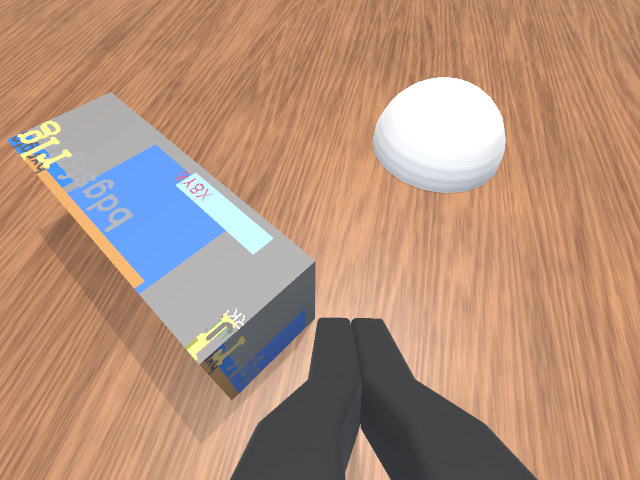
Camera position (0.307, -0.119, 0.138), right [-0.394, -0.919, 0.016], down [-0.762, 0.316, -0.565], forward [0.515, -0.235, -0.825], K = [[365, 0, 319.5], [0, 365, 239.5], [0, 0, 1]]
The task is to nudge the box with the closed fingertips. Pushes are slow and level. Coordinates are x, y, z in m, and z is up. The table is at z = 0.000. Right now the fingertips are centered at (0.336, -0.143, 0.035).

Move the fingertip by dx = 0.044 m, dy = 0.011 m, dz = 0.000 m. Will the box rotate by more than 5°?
Yes.
